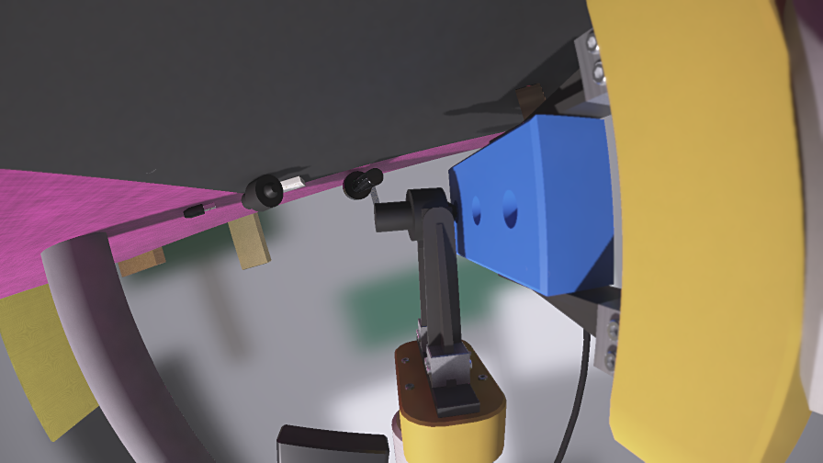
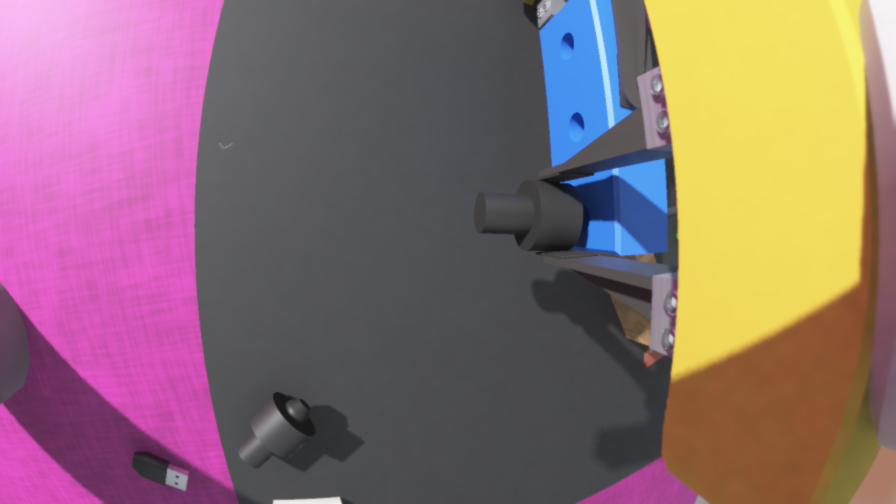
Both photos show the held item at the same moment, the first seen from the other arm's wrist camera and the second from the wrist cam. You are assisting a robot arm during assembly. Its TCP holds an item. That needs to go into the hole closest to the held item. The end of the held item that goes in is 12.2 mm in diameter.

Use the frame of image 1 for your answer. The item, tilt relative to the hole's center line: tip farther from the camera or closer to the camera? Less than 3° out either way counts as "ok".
Farther

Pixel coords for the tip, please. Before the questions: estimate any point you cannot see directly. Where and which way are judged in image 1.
(455, 211)

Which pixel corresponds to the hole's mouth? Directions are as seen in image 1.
(456, 211)

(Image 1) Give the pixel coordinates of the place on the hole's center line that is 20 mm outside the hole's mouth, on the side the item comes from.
(418, 214)

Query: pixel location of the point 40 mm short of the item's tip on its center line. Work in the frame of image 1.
(379, 217)

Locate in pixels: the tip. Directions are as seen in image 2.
(580, 218)

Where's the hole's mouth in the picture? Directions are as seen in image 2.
(581, 218)

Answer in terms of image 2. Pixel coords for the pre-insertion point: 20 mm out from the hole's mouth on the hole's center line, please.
(536, 219)

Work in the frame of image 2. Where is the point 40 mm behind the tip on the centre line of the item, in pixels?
(485, 212)

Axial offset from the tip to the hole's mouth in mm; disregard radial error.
0.4 mm

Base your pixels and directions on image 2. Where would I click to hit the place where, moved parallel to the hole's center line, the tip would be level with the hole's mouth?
(581, 218)

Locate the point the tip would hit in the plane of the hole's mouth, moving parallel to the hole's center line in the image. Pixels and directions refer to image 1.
(456, 211)

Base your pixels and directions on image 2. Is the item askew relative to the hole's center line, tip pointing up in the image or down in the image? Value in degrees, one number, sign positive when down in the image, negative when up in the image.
4
